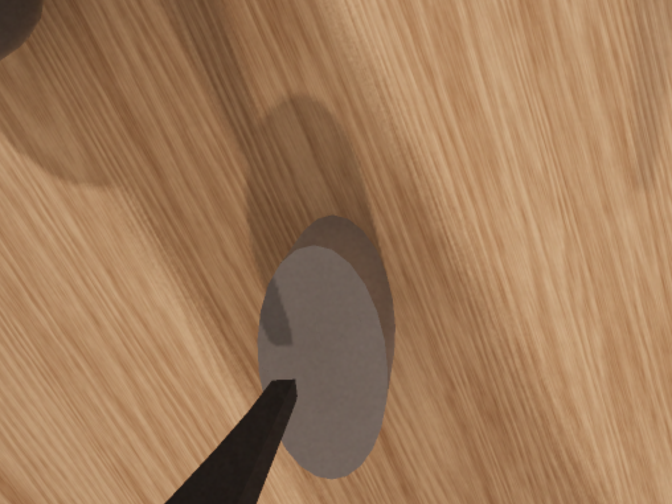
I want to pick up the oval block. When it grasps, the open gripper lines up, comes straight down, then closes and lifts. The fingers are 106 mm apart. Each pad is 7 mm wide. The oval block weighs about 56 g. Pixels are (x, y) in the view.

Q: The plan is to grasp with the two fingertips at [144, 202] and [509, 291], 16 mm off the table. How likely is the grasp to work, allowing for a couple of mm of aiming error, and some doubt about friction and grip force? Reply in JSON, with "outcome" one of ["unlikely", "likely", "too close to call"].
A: {"outcome": "too close to call"}
